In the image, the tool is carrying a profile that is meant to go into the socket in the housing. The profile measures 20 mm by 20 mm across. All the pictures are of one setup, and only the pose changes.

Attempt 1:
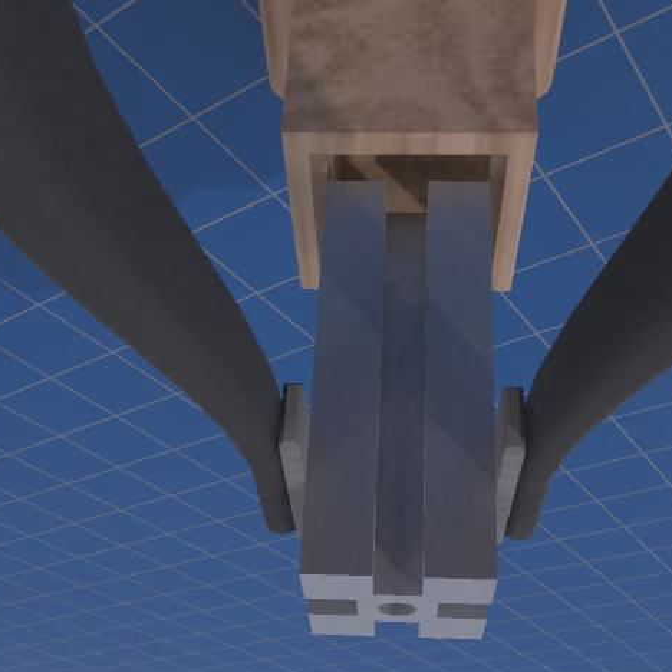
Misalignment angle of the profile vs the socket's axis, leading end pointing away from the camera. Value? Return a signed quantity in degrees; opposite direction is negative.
0

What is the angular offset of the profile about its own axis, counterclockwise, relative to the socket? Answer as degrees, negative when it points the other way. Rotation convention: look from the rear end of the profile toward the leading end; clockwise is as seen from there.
0

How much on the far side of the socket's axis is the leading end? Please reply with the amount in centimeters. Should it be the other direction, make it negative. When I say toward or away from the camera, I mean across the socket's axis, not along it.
0.00
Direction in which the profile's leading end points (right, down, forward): [0.05, -0.90, 0.42]

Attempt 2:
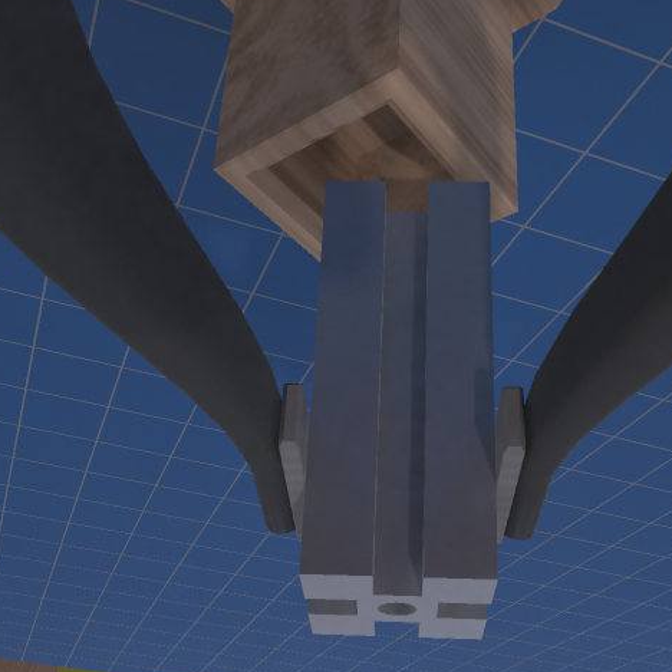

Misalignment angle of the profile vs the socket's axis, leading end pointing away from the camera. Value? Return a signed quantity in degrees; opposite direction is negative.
0

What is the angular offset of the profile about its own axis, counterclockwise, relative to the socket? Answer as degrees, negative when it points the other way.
-34

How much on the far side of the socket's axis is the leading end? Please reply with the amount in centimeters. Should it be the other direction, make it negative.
-0.39
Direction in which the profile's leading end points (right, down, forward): [0.05, -0.90, 0.42]

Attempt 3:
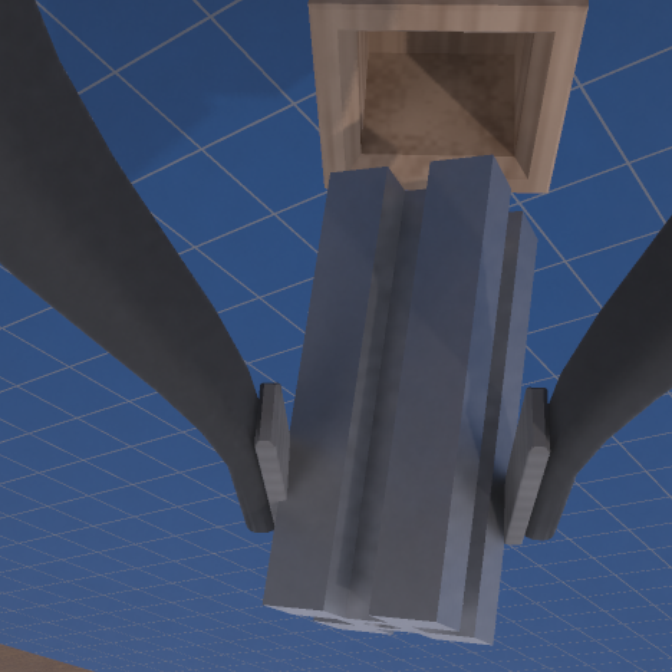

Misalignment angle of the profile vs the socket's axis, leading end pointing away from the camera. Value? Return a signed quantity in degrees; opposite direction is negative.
-10

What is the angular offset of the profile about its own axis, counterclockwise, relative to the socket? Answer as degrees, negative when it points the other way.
+21

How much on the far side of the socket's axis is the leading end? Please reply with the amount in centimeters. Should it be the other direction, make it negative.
+0.44
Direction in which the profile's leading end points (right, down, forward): [0.14, -0.97, 0.20]
